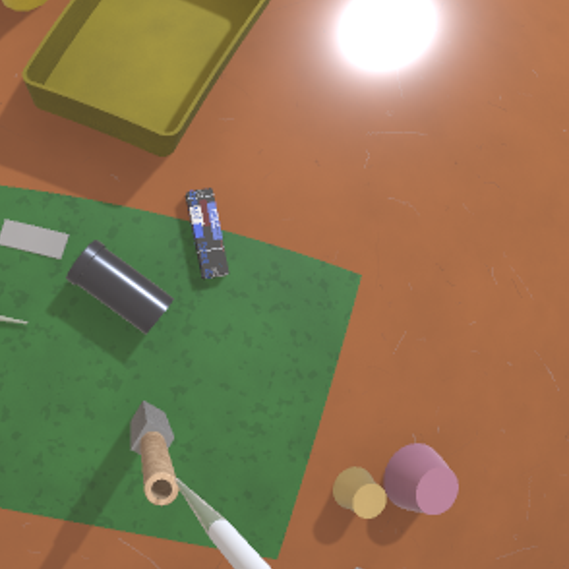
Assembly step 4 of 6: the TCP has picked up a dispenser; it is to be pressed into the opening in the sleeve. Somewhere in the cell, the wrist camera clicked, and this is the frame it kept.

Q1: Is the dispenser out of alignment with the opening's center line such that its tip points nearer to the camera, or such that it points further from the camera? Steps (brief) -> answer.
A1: Tip at (175, 479)
50 mm back along its center line: (218, 528)
If it were straight, that would be at (189, 523)
The difference has a component of 12.7 px further from the camera
At about 2.9 px/mm, that's 12.7 / 2.9 = 4.4 mm
Its back end leans asin(4.4 / 50) = 5° that way, so its tip points nearer to the camera
=> nearer
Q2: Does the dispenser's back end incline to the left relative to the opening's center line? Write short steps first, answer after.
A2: Tip at (175, 479)
50 mm back along its center line: (218, 528)
If it were straight, that would be at (189, 523)
The difference has a component of 27.4 px to the right
At about 3.13 px/mm, that's 27.4 / 3.13 = 8.8 mm
Its back end leans asin(8.8 / 50) = 10° that way, so its tip points to the left
=> no
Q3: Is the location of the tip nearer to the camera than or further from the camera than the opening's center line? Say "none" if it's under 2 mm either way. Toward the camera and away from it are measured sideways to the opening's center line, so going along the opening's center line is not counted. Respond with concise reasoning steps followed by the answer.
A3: Tip at (175, 479), opening at (161, 489)
Gap along the axis ≈ 7.4 mm
Pushed straight in, it lands at (174, 474)
Its miss has a component of 11.5 px nearer to the camera
Scale that way ≈ 2.3 px/mm
Offset = 11.5 / 2.3 = 5.0 mm
=> nearer
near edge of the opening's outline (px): (159, 479)
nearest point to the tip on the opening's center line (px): (162, 495)
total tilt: 11 deg
